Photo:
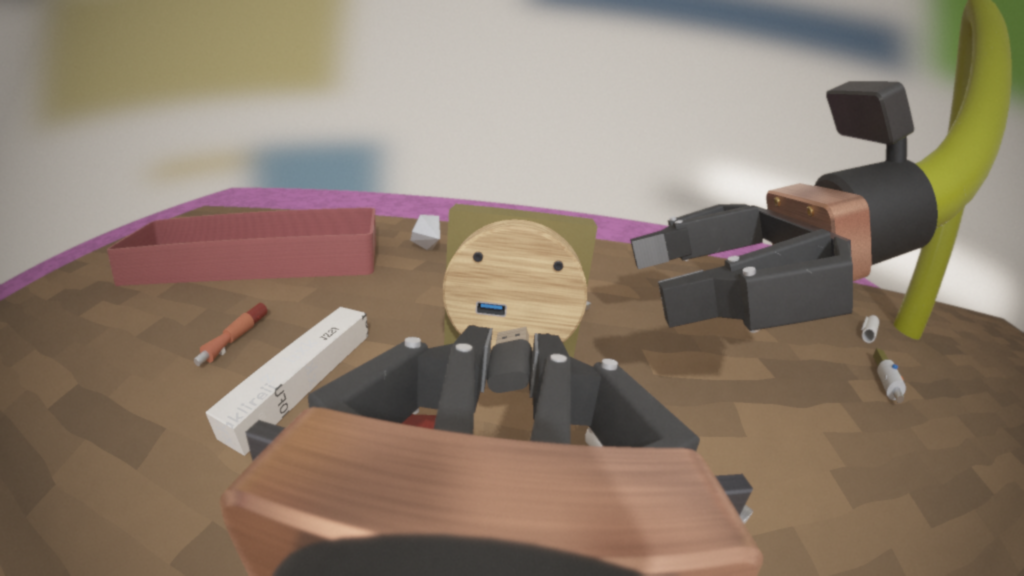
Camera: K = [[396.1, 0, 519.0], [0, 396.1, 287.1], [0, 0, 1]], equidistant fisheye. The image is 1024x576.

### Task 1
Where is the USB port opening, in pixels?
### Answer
(491, 309)
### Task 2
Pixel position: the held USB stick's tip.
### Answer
(513, 333)
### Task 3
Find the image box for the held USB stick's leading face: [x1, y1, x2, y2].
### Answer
[497, 326, 529, 341]
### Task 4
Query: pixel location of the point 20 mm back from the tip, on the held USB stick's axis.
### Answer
(510, 361)
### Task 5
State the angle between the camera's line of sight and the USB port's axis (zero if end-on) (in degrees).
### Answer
27
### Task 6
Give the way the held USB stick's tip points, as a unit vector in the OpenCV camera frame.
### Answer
[0.04, -0.39, 0.92]
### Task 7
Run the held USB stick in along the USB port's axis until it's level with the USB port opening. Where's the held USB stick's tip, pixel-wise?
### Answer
(515, 310)
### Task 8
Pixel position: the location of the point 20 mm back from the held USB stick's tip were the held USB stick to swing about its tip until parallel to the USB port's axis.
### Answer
(510, 361)
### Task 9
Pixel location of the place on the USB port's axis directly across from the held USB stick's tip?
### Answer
(485, 332)
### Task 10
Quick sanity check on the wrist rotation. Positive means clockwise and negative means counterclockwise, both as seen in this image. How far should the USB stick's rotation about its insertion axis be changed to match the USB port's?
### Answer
21°
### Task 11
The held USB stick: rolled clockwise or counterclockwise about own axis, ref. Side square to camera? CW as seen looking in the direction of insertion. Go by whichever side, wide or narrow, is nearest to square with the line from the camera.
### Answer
counterclockwise
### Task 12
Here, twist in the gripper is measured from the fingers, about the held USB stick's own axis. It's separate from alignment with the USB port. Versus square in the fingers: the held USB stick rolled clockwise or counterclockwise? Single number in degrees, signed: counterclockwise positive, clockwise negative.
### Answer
21
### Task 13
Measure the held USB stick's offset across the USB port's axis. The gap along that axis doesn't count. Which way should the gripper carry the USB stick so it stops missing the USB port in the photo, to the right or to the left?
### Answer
It should carry it to the left.
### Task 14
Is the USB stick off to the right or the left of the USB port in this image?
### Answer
The right
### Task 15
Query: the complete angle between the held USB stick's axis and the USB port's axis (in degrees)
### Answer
0
